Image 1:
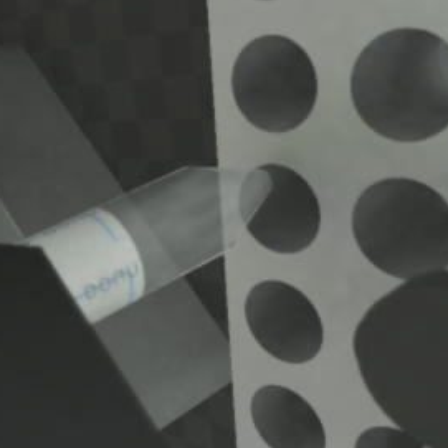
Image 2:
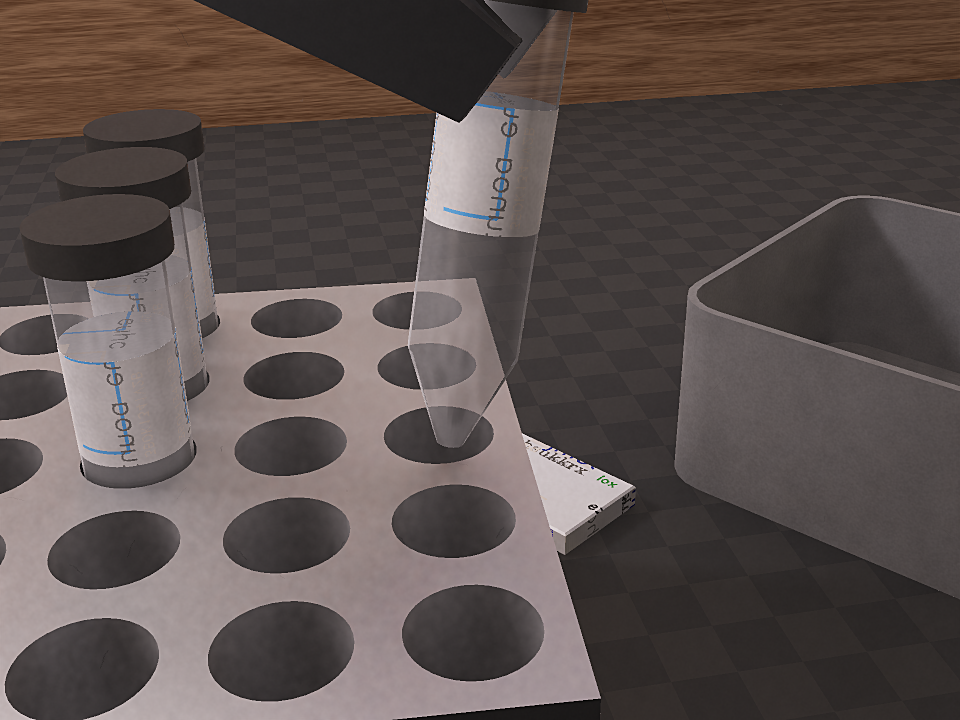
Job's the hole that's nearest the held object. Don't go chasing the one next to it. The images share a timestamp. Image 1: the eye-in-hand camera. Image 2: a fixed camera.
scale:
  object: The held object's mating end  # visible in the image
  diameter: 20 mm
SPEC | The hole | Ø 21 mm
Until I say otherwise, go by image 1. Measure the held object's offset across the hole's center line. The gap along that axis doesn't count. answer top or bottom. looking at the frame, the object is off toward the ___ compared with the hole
top
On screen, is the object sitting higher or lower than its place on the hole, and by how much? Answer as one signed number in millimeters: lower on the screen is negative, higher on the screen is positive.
+7.1 mm
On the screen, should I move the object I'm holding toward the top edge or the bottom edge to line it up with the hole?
bottom
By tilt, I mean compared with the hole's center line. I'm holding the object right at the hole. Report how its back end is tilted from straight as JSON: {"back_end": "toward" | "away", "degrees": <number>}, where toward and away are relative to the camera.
{"back_end": "away", "degrees": 12}
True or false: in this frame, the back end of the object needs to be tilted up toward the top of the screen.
True
